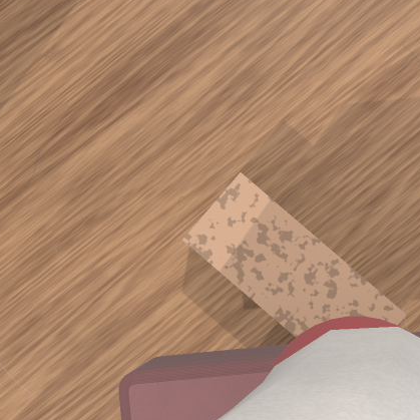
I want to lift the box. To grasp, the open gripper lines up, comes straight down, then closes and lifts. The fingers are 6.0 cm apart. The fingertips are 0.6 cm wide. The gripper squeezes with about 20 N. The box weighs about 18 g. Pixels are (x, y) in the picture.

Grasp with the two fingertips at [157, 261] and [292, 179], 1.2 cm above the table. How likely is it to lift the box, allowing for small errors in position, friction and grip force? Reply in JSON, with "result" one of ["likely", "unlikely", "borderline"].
{"result": "likely"}
